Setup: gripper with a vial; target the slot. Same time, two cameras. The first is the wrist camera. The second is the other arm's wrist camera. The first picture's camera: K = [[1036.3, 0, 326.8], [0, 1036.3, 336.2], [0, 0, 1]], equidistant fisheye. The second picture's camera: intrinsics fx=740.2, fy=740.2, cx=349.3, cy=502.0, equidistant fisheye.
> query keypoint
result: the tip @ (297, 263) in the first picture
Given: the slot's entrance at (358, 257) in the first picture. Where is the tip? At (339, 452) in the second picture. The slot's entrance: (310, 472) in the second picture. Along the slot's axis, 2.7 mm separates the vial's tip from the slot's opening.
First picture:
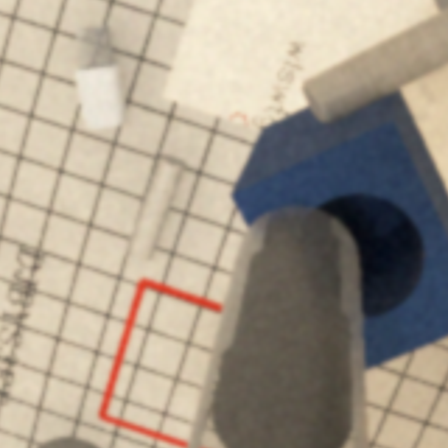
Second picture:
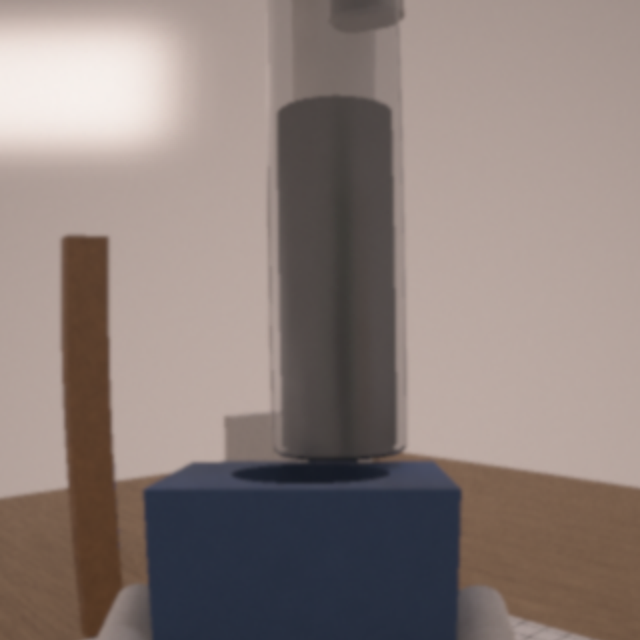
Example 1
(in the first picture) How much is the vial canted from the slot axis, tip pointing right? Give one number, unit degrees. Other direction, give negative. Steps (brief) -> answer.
Tip at (297, 263)
50 mm back along its center line: (288, 355)
If it were straight, that would be at (277, 356)
The difference has a component of 10.7 px right
At about 5.29 px/mm, that's 10.7 / 5.29 = 2.0 mm
Its tail end leans asin(2.0 / 50) = 2° that way, so its tip points left
Answer: -2
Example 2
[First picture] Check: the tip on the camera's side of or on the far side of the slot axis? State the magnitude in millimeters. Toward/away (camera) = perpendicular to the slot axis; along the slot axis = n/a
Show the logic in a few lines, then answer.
The first picture: tip at (297, 263), slot at (358, 257)
The second picture: tip at (339, 452), slot at (310, 472)
Let g be the gap along the axis, d the offset away from the first picture's camera, and s the offset to the right in the first picture
s ≈ -13.9 mm
In the first picture it looks 2.2 mm out along the axis: 0.35 g + 0.94 d + 0.08 s = 2.2
In the second picture it looks 4.3 mm out along the axis: 0.99 g + 0.08 d - 0.1 s = 4.3
Solving: g = 2.7 mm, d = 2.5 mm
Answer: far side, 2.5 mm
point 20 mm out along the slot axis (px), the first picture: (356, 289)
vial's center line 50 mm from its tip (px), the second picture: (335, 216)
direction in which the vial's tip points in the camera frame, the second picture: [0.01, 0.98, 0.21]
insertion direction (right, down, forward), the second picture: [0.00, 0.99, 0.17]
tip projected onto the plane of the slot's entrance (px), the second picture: (339, 464)
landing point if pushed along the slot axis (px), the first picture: (298, 259)
